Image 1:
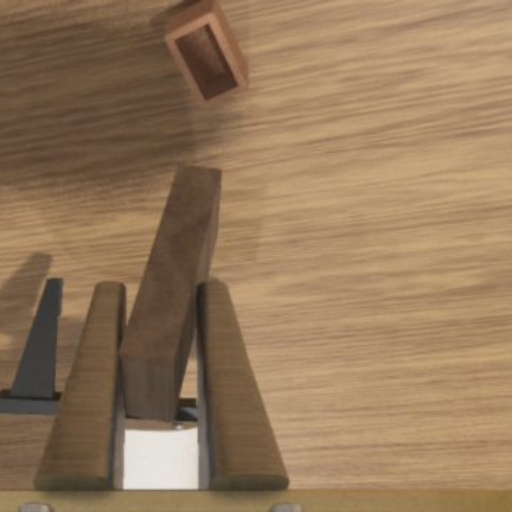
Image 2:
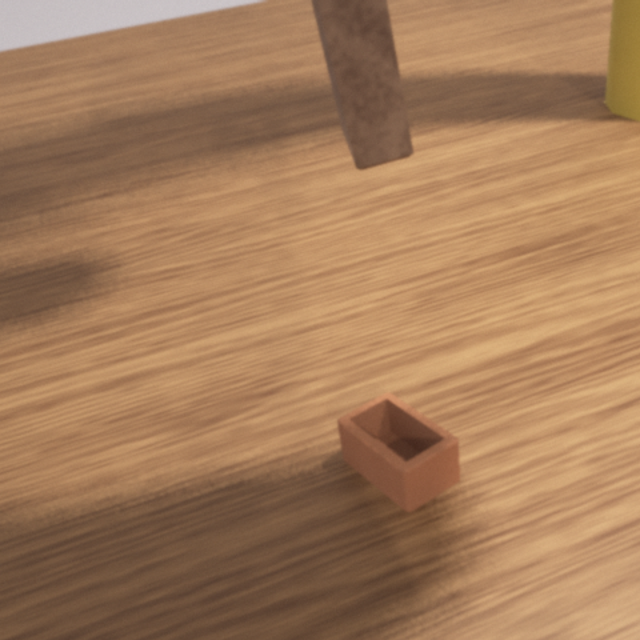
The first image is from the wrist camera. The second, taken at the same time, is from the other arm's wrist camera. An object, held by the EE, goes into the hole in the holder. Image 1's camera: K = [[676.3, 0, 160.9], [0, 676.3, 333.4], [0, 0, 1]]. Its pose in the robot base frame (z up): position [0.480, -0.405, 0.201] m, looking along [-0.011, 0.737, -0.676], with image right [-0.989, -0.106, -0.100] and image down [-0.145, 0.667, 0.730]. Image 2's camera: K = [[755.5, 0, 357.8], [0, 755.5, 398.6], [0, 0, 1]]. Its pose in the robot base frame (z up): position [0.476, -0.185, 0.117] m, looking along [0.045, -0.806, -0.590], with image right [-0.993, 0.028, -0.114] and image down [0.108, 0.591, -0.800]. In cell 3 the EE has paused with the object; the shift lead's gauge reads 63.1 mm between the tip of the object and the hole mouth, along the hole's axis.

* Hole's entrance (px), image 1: x=206, y=63
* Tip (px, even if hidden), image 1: x=199, y=198
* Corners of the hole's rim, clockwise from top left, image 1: x=173, y=40, x=208, y=22, x=239, y=86, x=205, y=101
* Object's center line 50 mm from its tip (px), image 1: x=150, y=377
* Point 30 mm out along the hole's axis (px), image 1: x=200, y=117
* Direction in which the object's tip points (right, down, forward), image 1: [0.21, -0.76, 0.61]
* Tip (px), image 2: x=376, y=144
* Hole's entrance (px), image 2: x=395, y=428
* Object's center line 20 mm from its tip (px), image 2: x=350, y=20
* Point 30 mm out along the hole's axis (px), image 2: x=382, y=310
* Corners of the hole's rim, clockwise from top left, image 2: x=348, y=419, x=386, y=398, x=445, y=438, x=405, y=462
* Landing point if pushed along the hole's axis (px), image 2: x=405, y=430
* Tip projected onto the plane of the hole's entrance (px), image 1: x=213, y=68
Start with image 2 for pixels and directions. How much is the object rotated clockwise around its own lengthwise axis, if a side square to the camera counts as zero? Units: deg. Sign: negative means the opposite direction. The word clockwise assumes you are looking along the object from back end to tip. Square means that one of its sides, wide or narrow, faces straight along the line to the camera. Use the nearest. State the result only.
-5
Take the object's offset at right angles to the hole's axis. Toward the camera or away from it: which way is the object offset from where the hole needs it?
Toward
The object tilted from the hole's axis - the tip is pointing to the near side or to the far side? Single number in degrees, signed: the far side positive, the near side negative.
5
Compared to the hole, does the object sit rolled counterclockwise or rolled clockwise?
Clockwise
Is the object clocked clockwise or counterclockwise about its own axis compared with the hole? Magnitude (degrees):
Clockwise, 29°
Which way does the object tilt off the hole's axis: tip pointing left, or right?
Right
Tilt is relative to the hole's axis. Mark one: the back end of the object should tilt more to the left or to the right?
right
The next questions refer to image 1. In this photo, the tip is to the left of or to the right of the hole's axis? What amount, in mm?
Right, 2 mm
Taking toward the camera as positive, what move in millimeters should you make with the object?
1 mm
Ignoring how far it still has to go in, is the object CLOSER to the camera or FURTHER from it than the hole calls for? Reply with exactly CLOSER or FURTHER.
FURTHER
